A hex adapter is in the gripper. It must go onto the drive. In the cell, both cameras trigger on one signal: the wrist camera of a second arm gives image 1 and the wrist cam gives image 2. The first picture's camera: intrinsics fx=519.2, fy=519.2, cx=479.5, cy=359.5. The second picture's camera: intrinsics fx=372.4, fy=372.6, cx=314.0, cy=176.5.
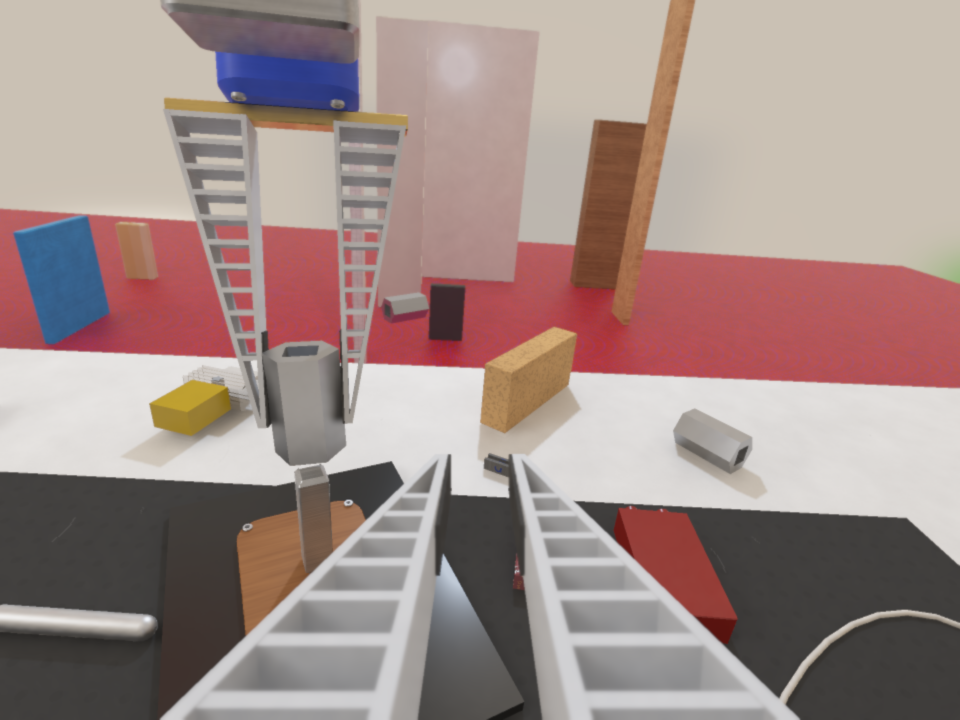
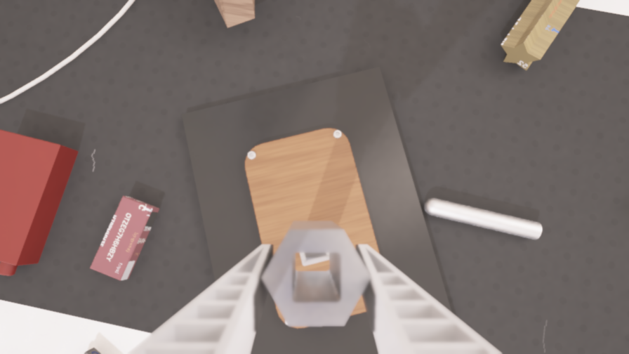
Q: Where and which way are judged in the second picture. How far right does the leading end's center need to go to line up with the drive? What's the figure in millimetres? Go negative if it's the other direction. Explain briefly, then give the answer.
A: Leading end at [312, 253], drive at [314, 247]
Gap along the axis ≈ 10.3 mm
Pushed straight on, it lands at [312, 252]
Its miss has a component of 1.2 px left
Scale that way ≈ 2.42 px/mm
Offset = 1.2 / 2.42 = 0.5 mm
Final answer: +0.5

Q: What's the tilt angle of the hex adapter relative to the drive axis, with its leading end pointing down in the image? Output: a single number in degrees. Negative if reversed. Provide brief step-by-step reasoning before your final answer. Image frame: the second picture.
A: Leading end at [312, 253]
30 mm back along its center line: [314, 267]
If it were straight, that would be at [310, 258]
The difference has a component of 9.5 px down in the image
At about 3.35 px/mm, that's 9.5 / 3.35 = 2.8 mm
Its back end leans asin(2.8 / 30) = 5° that way, so its leading end points up in the image
Final answer: -5

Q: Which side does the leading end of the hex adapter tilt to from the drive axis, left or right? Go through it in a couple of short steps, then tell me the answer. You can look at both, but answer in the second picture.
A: Leading end at [312, 253]
30 mm back along its center line: [314, 267]
If it were straight, that would be at [310, 258]
The difference has a component of 3.9 px right
At about 3.27 px/mm, that's 3.9 / 3.27 = 1.2 mm
Its back end leans asin(1.2 / 30) = 2° that way, so its leading end points left
Final answer: left

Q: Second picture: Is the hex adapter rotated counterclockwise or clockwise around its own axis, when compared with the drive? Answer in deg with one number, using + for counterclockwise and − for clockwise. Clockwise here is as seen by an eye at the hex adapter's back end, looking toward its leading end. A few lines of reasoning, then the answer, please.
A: Across its leading end, its midline runs from [276, 253] to [347, 253]
Matched to the drive, that would run from [277, 262] to [346, 245]
So it's rolled about 14° clockwise
Final answer: -14

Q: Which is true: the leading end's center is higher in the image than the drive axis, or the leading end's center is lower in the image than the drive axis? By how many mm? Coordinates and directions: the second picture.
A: 2.1 mm lower

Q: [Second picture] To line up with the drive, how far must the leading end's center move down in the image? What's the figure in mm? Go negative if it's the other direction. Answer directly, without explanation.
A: -2.1

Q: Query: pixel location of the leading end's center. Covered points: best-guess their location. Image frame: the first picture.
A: [311, 449]

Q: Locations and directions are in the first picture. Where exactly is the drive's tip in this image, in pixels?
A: [311, 472]

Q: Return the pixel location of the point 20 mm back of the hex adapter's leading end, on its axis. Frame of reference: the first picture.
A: [306, 406]

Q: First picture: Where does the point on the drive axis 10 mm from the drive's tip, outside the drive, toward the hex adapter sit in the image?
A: [309, 453]

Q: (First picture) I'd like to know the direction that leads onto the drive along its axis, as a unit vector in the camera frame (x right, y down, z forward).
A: [-0.07, 0.91, 0.41]

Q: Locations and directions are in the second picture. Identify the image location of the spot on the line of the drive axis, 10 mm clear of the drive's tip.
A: [313, 248]

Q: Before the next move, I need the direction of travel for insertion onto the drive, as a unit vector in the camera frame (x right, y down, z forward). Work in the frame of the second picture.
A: [0.01, 0.16, 0.99]

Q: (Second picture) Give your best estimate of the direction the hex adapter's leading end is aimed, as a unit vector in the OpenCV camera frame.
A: [-0.03, 0.06, 1.00]

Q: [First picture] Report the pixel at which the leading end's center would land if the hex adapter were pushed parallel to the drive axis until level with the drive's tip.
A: [312, 469]
